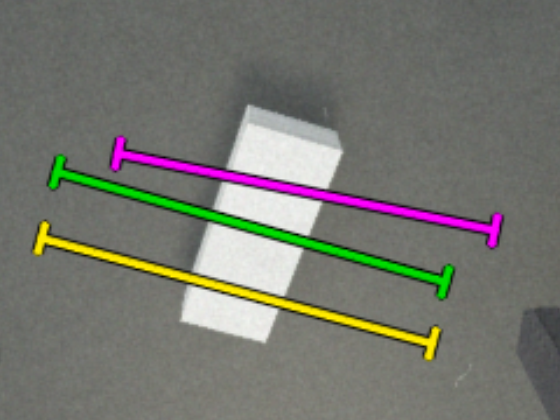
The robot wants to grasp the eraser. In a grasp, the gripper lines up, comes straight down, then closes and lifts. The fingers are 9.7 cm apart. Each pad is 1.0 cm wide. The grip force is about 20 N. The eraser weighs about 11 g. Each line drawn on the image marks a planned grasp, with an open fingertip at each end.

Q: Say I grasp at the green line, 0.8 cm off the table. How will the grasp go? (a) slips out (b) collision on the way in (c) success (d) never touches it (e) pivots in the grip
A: c
